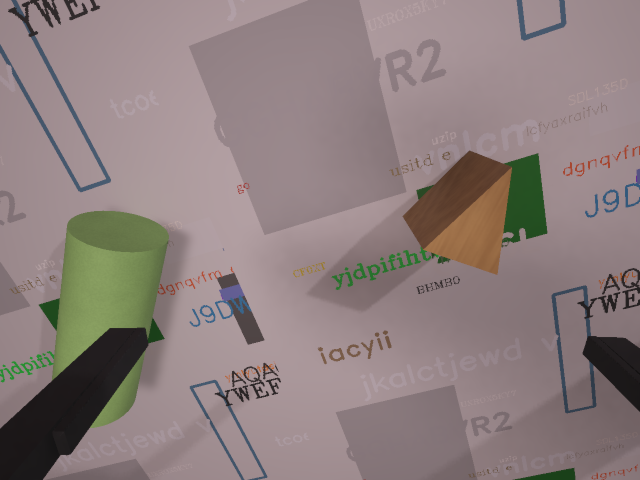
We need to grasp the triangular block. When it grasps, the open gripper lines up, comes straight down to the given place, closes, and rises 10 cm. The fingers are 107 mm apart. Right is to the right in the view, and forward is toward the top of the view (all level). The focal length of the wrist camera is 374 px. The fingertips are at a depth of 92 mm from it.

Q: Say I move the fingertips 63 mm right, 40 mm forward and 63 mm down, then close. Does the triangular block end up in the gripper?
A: No

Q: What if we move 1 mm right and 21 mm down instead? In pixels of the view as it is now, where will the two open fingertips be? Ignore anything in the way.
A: [182, 293] and [542, 300]

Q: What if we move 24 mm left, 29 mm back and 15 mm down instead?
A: [110, 383] and [450, 391]

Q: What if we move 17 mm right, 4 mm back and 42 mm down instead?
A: [251, 276] and [554, 281]
